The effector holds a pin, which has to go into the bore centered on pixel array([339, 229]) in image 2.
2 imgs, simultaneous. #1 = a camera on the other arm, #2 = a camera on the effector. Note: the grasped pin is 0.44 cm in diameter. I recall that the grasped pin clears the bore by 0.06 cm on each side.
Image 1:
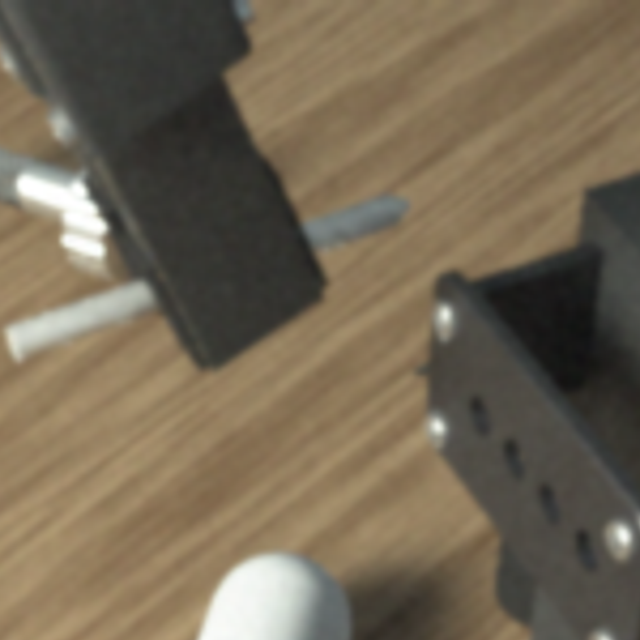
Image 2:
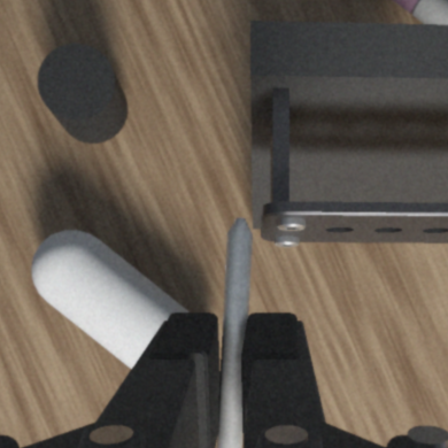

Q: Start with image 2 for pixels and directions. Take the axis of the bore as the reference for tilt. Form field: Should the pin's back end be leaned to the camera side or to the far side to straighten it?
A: The back end should be leaned 5° to the camera side.

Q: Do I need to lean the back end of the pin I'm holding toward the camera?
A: Yes.

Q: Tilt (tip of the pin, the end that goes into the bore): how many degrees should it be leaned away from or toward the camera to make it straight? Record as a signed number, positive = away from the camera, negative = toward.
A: 5°

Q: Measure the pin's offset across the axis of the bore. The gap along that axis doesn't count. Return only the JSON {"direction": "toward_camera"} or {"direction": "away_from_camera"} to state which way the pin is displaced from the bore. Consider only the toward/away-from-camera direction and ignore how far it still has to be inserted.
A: {"direction": "toward_camera"}

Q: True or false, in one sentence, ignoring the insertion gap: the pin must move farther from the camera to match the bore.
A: True, it must move farther from the camera.

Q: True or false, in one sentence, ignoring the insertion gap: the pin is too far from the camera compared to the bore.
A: False, it is not too far from the camera.

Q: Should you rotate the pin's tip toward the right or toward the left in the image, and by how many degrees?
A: Toward the left, 3°

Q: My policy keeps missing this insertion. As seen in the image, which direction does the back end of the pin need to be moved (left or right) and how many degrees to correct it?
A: Right, 3 degrees

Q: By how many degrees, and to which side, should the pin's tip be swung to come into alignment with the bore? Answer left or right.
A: 3 degrees, left

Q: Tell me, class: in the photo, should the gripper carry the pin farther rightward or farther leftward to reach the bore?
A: It should carry it farther rightward.

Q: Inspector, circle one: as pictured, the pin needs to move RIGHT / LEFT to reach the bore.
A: Right
